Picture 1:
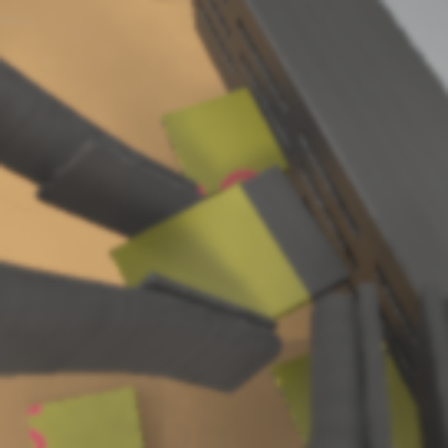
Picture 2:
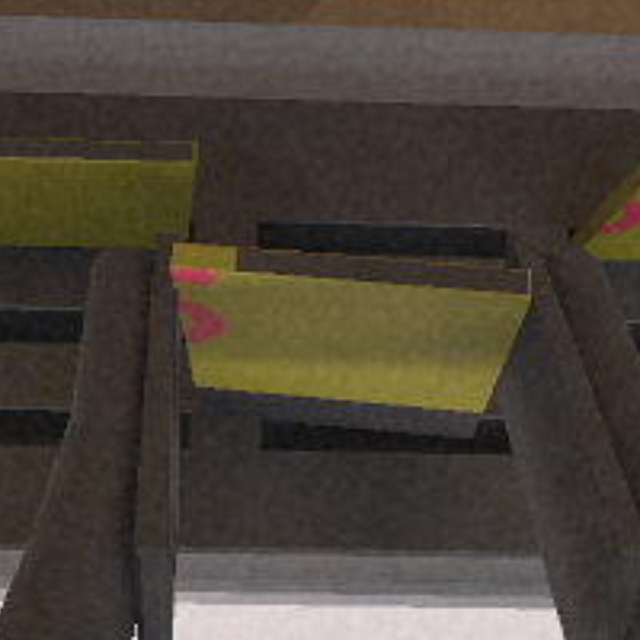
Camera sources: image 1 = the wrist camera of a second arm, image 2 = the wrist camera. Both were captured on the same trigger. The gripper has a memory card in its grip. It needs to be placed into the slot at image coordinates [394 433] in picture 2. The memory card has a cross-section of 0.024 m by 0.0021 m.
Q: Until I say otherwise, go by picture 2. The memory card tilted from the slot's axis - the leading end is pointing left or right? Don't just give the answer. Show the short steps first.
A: Leading end at [335, 415]
30 mm back along its center line: [347, 280]
If it were straight, that would be at [401, 315]
The difference has a component of 50.7 px left
At about 14.62 px/mm, that's 50.7 / 14.62 = 3.5 mm
Its tail end leans asin(3.5 / 30) = 7° that way, so its leading end points right
Answer: Right

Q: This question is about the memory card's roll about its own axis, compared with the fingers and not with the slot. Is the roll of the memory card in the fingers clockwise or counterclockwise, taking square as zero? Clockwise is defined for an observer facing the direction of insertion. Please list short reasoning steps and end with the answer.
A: Across its leading end, its midline runs from [202, 402] to [471, 427]
Square in the fingers, that would run from [201, 416] to [470, 413]
So it's rolled about 6° clockwise
Answer: Clockwise

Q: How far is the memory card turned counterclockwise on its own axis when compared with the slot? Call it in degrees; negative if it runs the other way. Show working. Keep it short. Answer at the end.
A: Across its leading end, its midline runs from [202, 402] to [471, 427]
Matched to the slot, that would run from [201, 416] to [470, 413]
So it's rolled about 6° clockwise
Answer: -6

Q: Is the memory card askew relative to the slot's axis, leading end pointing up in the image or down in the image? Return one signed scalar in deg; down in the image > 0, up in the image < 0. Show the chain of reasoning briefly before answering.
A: Leading end at [335, 415]
30 mm back along its center line: [347, 280]
If it were straight, that would be at [401, 315]
The difference has a component of 35.4 px up in the image
At about 14.11 px/mm, that's 35.4 / 14.11 = 2.5 mm
Its tail end leans asin(2.5 / 30) = 5° that way, so its leading end points down in the image
Answer: 5

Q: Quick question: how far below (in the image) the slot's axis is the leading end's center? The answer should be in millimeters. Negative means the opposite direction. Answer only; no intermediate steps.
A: -0.5
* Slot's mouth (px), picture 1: [327, 180]
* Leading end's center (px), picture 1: [313, 220]
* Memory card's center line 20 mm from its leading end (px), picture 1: [205, 276]
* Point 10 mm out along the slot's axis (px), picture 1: [272, 199]
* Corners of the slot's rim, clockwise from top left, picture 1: [299, 123], [359, 230], [358, 241], [299, 135]
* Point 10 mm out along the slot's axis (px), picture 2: [416, 409]
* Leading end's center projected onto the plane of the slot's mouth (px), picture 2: [326, 427]
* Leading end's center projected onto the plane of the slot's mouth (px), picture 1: [343, 209]

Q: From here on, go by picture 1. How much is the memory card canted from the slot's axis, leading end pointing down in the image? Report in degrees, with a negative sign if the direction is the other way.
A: -8
